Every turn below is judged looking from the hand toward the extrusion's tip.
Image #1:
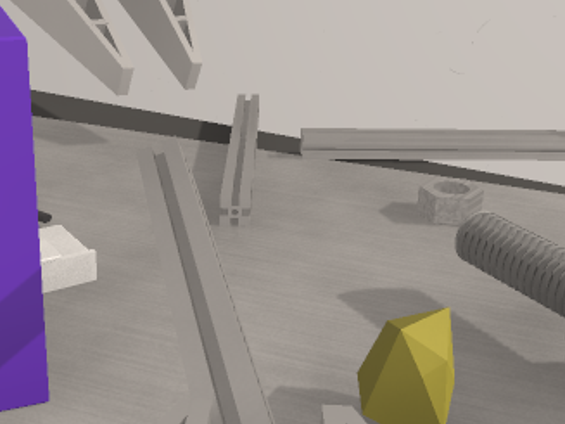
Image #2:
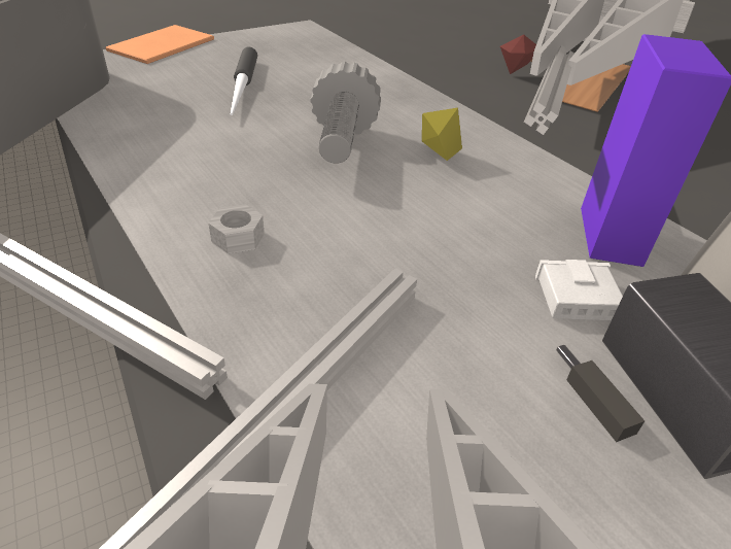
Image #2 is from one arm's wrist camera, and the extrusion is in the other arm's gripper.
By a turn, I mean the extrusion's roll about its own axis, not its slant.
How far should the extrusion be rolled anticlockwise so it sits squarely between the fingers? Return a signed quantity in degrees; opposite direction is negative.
-21
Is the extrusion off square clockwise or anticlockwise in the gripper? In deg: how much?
anticlockwise, 21 degrees
